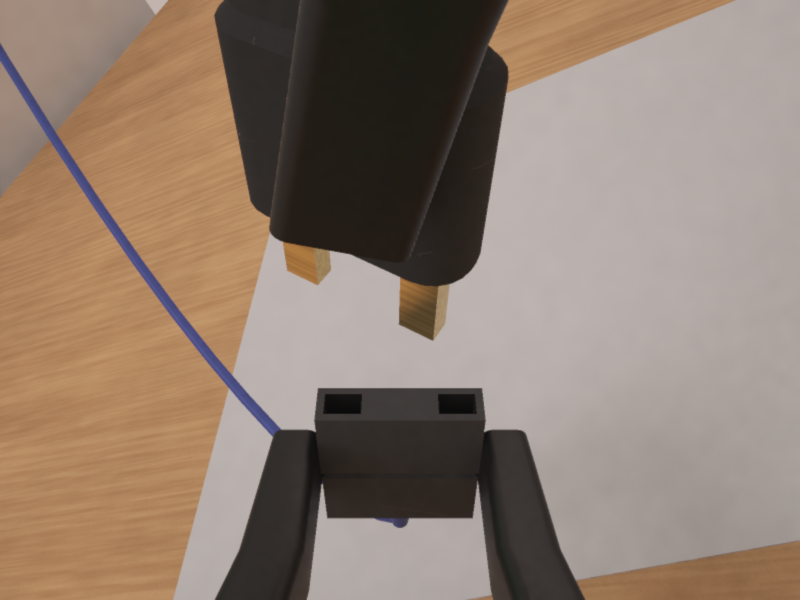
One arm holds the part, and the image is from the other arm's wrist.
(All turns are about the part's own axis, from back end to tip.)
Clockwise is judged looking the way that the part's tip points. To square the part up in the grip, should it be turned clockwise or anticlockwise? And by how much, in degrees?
Anticlockwise, 30 degrees

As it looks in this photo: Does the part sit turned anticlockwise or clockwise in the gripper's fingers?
Clockwise

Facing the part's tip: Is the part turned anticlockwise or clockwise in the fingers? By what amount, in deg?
Anticlockwise, 30 degrees

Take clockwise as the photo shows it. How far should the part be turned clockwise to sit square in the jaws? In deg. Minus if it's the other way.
-30
